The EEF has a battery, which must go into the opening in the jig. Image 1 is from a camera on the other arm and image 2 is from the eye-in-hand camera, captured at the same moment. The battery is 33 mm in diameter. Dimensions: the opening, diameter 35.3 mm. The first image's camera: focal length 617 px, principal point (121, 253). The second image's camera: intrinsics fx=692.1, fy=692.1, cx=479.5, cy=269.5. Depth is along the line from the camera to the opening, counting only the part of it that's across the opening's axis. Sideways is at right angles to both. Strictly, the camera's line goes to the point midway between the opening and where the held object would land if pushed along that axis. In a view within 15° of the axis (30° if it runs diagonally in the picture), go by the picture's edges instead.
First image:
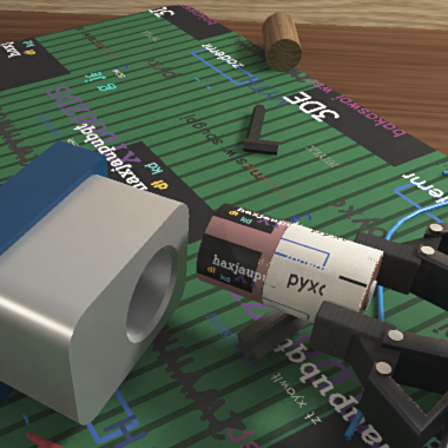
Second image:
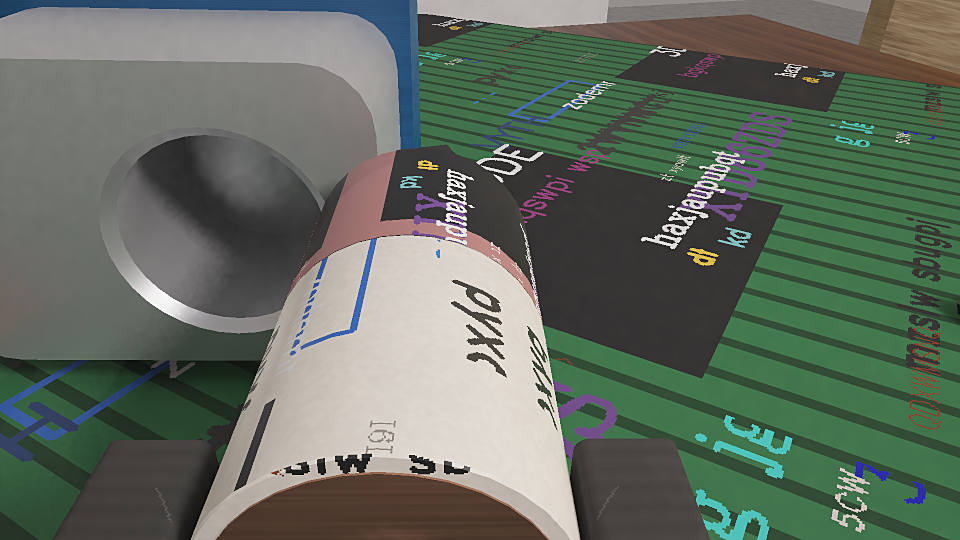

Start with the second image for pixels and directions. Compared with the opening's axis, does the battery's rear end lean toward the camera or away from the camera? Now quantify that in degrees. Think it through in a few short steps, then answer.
If it were straight, the battery would be seen about 29° from end-on
It's seen about 29° from end-on
Its rear end leans 29 - 29 = 0°
Answer: 0°

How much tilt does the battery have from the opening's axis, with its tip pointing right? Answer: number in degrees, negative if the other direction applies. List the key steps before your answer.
Tip at (422, 246)
50 mm back along its center line: (397, 496)
If it were straight, that would be at (394, 498)
The difference has a component of 1.8 px right
At about 10.17 px/mm, that's 1.8 / 10.17 = 0.2 mm
Its rear end leans asin(0.2 / 50) = 0° that way
Answer: 0

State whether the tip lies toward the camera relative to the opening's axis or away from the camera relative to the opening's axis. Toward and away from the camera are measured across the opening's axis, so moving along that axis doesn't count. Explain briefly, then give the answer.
The second image: tip at (422, 246), opening at (220, 239)
The first image: tip at (213, 242), opening at (153, 294)
Let g be the gap along the axis, d the offset away from the second image's camera, and s the offset to the right in the second image
s ≈ 30.5 mm
In the second image it looks -14.7 mm out along the axis: 0.56 g + 0.81 d - 0.18 s = -14.7
In the first image it looks 14.5 mm out along the axis: 0.94 g + 0.16 d + 0.31 s = 14.5
Solving: g = 8.3 mm, d = -17.1 mm
Answer: Toward

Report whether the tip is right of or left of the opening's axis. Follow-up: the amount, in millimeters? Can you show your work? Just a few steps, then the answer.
Tip at (422, 246), opening at (220, 239)
Gap along the axis ≈ 8.0 mm
Pushed straight in, it lands at (425, 223)
Its miss has a component of 185.8 px right
Scale that way ≈ 6.09 px/mm
Offset = 185.8 / 6.09 = 30.5 mm
Answer: Right, 30.5 mm
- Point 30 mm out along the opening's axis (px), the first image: (226, 324)
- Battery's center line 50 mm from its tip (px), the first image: (337, 284)
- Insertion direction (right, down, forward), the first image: [-0.85, -0.33, 0.42]
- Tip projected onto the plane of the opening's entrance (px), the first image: (196, 235)

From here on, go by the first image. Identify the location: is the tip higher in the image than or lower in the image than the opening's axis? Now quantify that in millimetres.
Higher, 27.3 mm

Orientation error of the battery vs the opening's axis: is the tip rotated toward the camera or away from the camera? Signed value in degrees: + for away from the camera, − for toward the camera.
0
